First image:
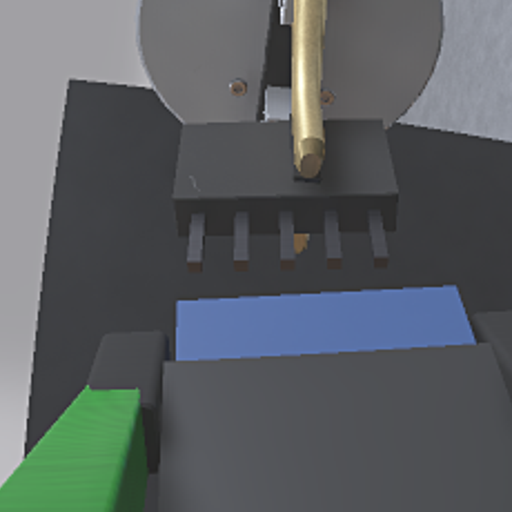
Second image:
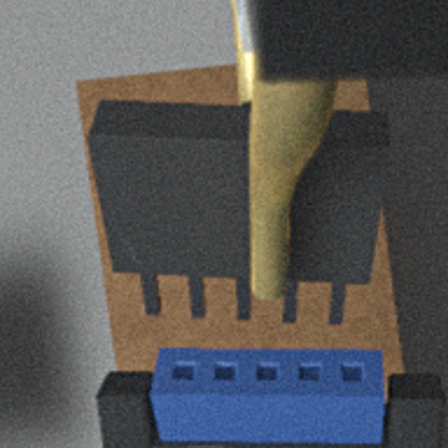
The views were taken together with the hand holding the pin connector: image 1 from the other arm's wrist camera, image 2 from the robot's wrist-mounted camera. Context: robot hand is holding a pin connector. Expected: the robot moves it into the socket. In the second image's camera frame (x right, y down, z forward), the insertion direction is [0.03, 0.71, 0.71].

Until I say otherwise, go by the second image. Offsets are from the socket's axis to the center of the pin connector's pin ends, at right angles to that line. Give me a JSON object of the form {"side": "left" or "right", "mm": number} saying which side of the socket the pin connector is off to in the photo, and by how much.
{"side": "left", "mm": 3.5}

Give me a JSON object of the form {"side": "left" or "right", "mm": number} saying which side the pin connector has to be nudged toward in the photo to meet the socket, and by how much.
{"side": "right", "mm": 3.5}

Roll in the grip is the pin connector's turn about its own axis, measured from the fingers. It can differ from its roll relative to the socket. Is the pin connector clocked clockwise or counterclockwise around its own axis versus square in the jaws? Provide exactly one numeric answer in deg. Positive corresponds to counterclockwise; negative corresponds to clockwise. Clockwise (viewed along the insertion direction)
-9

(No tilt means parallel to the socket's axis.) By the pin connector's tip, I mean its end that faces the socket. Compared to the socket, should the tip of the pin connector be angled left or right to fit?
Right.

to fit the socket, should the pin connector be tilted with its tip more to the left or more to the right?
right

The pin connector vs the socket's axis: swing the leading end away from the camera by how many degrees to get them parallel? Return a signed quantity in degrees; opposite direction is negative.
-3

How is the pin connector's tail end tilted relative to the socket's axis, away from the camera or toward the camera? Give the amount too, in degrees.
toward, 3 deg
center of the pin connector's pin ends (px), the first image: (287, 264)
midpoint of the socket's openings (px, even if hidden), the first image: (317, 321)
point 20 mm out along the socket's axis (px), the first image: (305, 246)
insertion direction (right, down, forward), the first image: [0.03, 0.63, -0.77]
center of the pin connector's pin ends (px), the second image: (244, 315)
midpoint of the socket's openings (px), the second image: (268, 371)
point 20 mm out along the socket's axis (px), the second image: (262, 296)
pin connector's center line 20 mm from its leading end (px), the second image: (242, 232)
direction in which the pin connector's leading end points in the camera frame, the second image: [-0.02, 0.67, 0.74]
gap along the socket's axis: 15.2 mm
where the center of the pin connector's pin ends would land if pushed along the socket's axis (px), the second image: (249, 370)
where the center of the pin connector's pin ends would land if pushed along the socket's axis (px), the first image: (295, 323)
